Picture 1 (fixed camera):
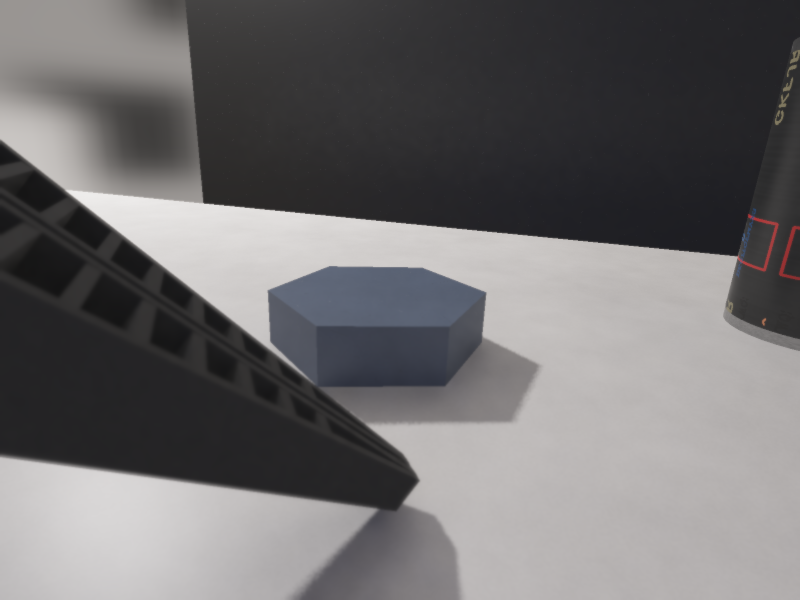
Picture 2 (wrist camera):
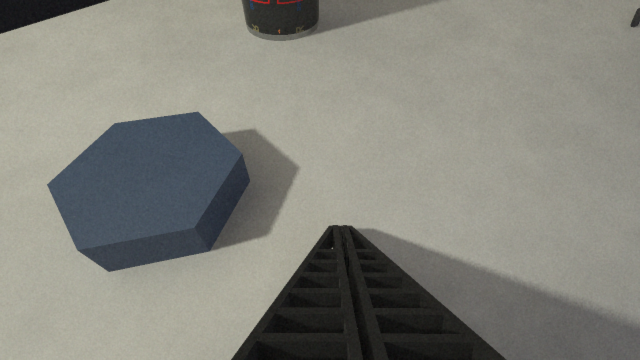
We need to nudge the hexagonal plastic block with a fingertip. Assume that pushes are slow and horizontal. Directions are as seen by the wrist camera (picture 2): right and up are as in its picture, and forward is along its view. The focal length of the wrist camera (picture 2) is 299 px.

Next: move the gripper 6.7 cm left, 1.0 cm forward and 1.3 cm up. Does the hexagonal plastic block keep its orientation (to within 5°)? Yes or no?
Yes
